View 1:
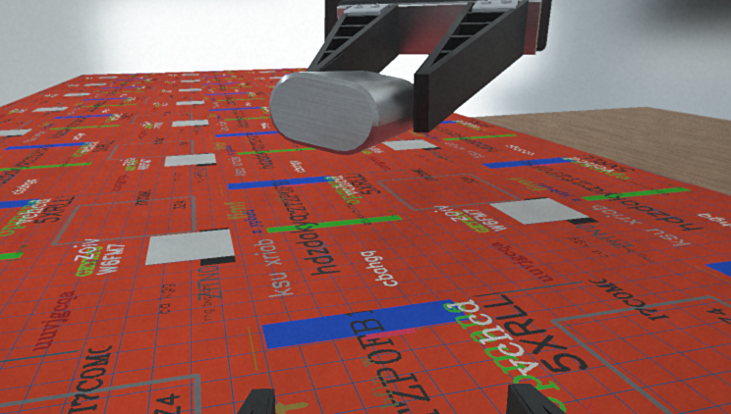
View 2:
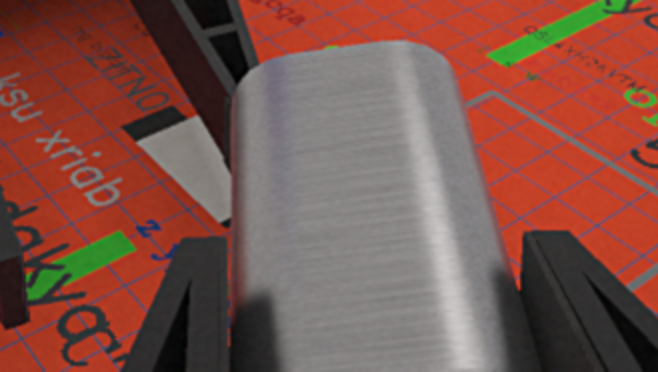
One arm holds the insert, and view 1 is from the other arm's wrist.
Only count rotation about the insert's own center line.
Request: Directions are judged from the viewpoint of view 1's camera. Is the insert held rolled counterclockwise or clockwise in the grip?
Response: clockwise
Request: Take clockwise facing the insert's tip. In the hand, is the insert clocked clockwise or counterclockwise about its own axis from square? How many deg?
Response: clockwise, 9°
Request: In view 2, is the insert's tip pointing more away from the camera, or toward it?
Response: away
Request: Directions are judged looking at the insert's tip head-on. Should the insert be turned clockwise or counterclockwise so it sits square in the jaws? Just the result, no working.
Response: counterclockwise
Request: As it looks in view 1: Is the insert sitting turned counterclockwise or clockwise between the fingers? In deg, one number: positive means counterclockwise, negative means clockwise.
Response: -9
